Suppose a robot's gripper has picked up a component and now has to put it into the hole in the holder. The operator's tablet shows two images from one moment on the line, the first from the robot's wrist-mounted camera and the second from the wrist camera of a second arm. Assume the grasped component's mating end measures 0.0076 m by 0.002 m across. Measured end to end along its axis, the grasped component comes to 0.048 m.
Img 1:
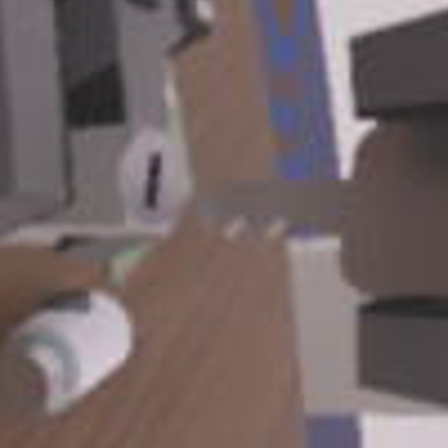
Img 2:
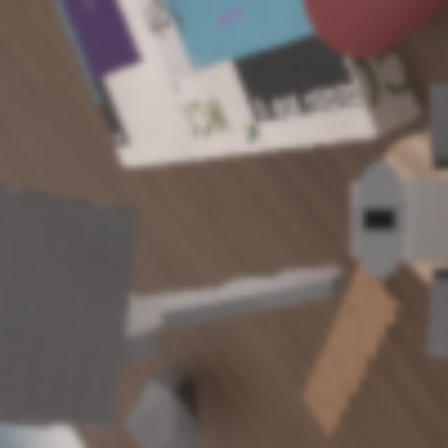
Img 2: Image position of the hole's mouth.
(379, 219)
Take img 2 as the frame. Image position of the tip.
(339, 276)
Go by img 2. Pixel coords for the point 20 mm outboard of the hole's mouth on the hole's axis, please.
(220, 219)
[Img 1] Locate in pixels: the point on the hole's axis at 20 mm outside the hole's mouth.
(258, 175)
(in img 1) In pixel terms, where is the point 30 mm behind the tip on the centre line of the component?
(386, 209)
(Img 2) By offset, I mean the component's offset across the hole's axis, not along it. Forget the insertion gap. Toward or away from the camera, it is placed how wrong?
Too far away from the camera
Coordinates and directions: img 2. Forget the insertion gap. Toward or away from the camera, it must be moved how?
Toward the camera
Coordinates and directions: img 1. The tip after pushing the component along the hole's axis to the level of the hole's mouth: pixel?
(181, 209)
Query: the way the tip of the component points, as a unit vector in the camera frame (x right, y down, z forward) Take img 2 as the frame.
[0.98, -0.15, 0.13]
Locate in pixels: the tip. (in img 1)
(199, 209)
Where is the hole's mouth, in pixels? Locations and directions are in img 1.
(153, 180)
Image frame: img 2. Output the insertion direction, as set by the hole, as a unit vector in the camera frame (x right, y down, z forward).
[0.99, 0.01, 0.11]
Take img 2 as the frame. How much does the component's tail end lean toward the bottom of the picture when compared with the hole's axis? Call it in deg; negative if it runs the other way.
9
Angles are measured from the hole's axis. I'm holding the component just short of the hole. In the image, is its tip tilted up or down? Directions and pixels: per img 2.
Up
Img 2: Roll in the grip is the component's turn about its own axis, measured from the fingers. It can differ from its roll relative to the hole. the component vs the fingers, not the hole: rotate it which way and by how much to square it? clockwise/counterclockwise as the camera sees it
counterclockwise, 19°
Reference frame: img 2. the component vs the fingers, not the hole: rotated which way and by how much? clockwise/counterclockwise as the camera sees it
clockwise, 19°
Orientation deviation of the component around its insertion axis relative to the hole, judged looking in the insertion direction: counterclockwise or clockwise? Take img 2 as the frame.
clockwise
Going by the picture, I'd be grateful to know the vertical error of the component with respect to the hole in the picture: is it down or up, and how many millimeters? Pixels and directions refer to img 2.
Down, 6.6 mm
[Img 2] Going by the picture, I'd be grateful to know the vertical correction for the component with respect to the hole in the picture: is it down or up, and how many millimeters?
Up, 6.6 mm
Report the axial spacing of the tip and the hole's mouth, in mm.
3.7 mm
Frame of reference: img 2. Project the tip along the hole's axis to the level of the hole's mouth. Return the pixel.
(367, 276)
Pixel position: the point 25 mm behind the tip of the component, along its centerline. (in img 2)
(140, 315)
